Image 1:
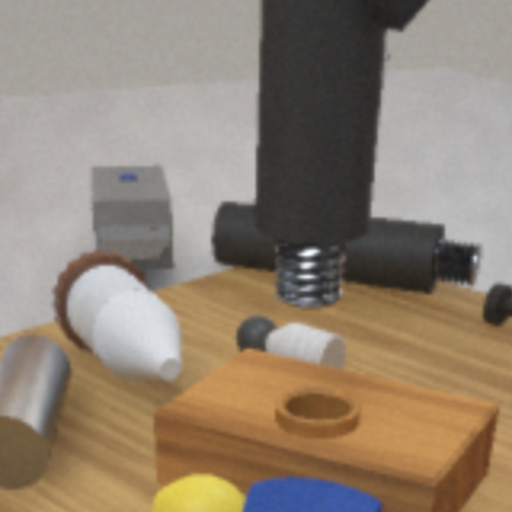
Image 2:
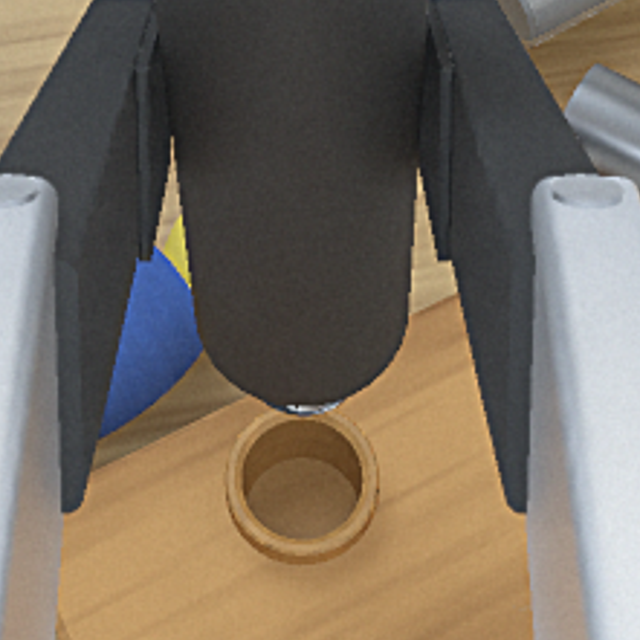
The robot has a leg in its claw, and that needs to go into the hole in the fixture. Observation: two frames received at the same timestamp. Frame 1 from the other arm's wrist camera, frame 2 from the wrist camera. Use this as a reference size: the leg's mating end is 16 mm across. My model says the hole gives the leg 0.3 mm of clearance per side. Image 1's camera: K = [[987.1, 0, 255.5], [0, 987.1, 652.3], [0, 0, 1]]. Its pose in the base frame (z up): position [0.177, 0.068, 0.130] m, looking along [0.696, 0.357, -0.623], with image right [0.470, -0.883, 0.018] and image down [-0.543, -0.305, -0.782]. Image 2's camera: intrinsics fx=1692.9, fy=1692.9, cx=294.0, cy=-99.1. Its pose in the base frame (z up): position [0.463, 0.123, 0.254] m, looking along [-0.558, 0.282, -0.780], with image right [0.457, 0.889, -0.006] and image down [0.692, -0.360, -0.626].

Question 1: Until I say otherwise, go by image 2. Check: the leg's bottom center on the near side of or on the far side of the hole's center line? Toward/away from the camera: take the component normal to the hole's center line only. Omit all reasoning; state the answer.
far side

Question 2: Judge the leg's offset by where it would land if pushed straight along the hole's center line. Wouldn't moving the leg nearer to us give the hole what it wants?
Yes
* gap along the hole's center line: 27 mm

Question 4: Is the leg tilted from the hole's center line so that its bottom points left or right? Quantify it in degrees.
right, 1 deg
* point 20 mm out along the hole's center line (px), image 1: (323, 324)
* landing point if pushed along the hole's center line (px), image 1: (302, 408)
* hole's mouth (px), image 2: (302, 475)
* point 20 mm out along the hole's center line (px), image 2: (301, 418)
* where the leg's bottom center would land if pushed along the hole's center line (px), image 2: (303, 440)
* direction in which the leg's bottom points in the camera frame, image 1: [-0.03, 0.78, 0.63]
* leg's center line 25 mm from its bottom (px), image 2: (300, 267)
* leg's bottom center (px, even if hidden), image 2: (303, 358)
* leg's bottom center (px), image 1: (307, 297)
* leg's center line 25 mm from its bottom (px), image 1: (314, 180)

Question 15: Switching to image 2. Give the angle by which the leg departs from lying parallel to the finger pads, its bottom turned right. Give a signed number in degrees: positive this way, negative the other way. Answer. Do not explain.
1
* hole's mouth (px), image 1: (318, 404)
